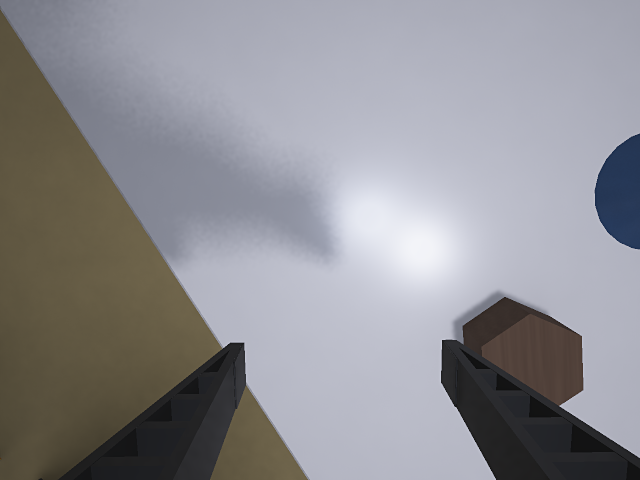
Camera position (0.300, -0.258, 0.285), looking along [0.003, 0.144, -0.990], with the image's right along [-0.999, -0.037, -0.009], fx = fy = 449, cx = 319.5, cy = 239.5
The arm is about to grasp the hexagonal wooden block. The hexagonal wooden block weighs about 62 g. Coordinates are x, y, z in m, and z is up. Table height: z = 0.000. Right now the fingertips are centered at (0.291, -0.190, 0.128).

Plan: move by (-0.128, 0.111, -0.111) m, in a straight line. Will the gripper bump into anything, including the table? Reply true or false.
false

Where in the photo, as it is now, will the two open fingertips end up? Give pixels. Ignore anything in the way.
(470, 461) and (581, 460)

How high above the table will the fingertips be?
0.017 m
